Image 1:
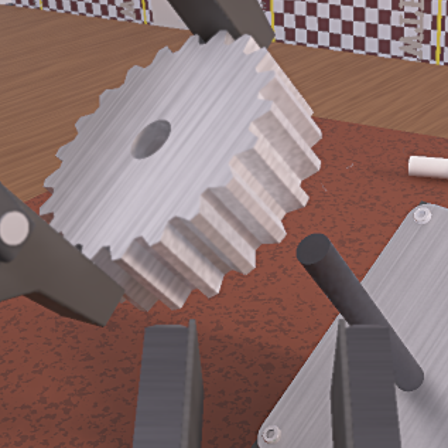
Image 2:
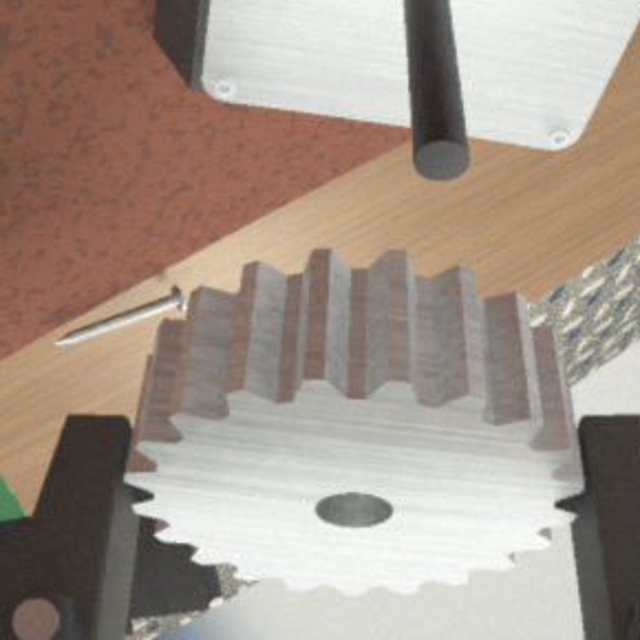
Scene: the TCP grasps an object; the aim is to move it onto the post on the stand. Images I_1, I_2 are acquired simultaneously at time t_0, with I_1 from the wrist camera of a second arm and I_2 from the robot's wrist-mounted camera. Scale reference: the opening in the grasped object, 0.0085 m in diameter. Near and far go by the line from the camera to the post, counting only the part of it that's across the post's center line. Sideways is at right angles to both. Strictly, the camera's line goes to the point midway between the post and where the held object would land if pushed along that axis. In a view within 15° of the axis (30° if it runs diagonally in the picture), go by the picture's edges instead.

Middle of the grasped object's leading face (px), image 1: [202, 192]
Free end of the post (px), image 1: [312, 248]
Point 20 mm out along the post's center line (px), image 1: [271, 194]
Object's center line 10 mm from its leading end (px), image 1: [170, 159]
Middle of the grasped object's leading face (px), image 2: [356, 392]
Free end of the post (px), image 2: [441, 161]
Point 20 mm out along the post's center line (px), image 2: [451, 274]
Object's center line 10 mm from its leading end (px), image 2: [354, 466]
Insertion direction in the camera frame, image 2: [0.00, -0.80, 0.60]
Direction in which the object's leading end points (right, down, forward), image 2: [0.02, -0.74, 0.67]
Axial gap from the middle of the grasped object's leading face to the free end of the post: 37.1 mm
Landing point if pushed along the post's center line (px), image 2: [356, 163]
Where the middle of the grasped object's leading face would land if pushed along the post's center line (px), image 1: [290, 296]
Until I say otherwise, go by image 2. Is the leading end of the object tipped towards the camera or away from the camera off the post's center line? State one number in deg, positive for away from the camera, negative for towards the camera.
5
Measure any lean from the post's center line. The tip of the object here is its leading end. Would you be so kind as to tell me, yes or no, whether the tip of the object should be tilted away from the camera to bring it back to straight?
No
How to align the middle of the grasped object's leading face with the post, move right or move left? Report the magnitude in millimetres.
12.1 mm right
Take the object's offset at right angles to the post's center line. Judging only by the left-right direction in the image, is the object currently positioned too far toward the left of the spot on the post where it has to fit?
Yes
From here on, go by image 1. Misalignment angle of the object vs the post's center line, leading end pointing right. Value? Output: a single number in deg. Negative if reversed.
4
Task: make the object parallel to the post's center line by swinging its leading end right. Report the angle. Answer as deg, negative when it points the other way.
-4
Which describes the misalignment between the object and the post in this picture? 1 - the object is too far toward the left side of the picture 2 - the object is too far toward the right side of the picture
1
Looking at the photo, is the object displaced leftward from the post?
Yes
